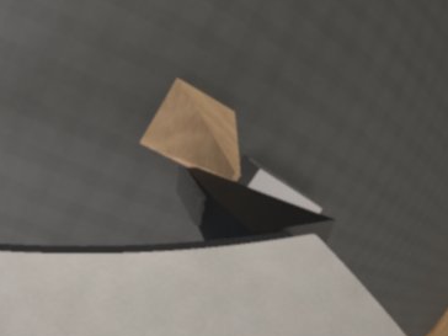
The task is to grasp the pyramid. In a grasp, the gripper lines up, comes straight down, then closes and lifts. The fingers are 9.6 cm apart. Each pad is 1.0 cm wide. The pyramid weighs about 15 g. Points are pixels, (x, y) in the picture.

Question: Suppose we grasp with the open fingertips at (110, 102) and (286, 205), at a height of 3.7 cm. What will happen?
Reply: It's held firmly, and lifts cleanly.
